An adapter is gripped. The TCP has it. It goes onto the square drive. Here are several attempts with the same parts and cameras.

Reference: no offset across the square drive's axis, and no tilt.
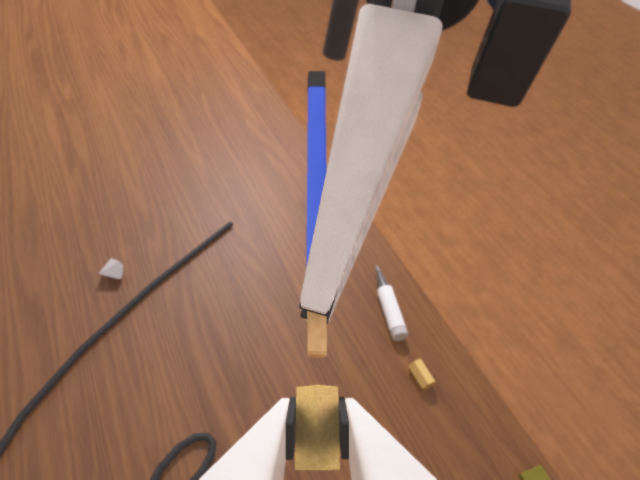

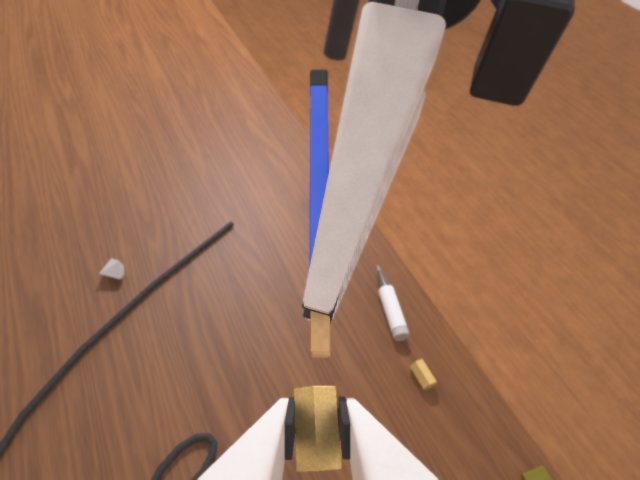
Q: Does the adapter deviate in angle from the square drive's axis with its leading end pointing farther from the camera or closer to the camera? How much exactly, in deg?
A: Closer, 1.3°
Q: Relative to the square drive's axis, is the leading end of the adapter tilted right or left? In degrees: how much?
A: Left, 3.0°
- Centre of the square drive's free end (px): (320, 356)

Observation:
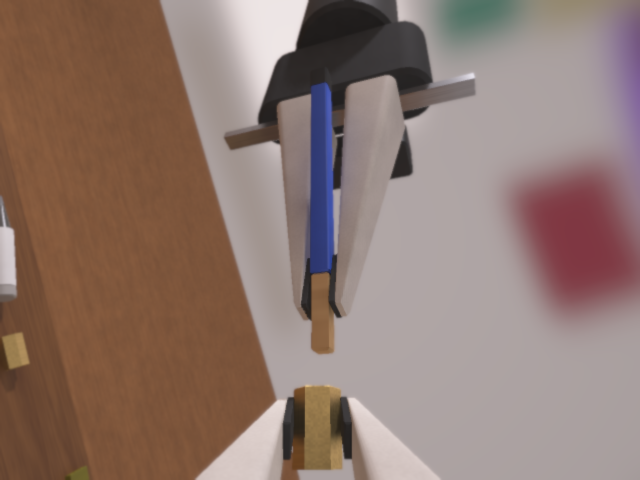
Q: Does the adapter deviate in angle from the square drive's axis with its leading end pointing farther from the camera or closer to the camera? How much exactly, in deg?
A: 0.0°
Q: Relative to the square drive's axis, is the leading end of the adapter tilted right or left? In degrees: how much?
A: 0.0°
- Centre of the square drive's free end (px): (323, 352)

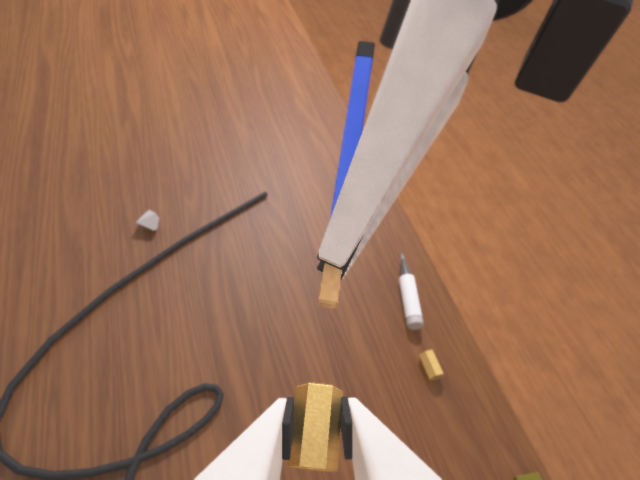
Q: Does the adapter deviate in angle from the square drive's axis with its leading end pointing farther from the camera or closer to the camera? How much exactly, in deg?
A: Farther, 4.1°
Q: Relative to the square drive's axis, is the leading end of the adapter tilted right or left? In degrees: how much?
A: Left, 2.7°
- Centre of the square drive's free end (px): (327, 305)

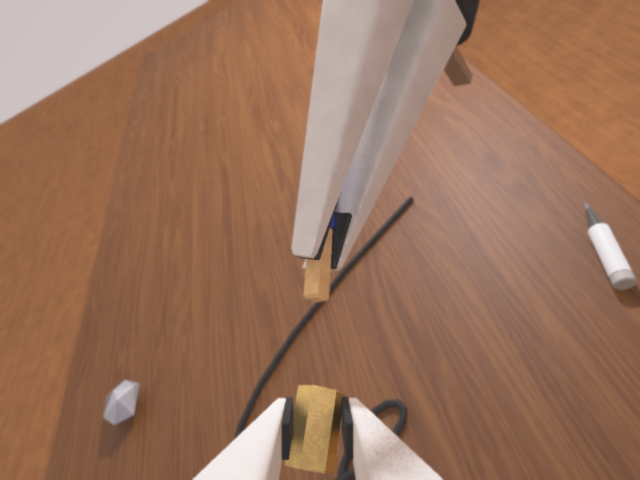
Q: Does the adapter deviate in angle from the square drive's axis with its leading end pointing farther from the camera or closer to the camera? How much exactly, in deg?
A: 0.0°
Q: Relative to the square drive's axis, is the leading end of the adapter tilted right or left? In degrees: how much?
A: Right, 5.8°
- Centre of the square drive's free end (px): (316, 299)

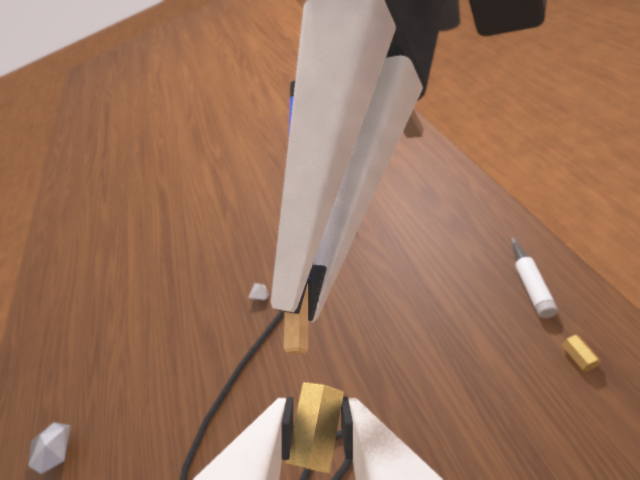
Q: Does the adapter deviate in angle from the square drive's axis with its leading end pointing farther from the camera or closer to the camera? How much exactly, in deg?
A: Farther, 1.1°
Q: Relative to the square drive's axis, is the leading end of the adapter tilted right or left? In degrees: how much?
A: Right, 12.2°
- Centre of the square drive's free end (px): (295, 352)

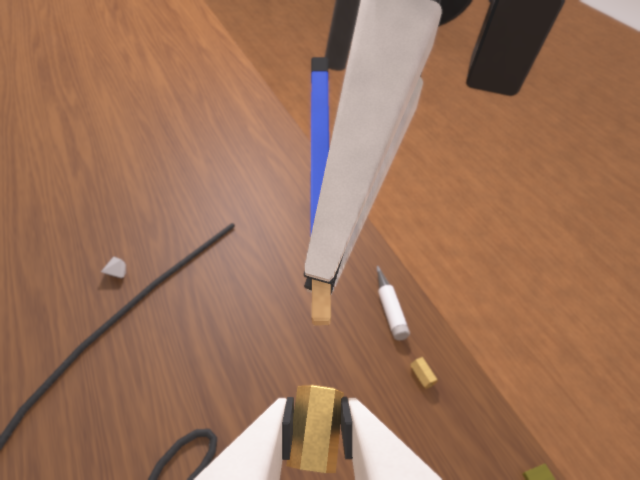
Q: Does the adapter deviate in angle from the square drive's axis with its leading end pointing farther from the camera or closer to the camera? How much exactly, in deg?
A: Closer, 4.4°
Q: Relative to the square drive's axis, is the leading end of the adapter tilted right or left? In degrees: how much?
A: Right, 7.7°
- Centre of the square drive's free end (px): (321, 323)
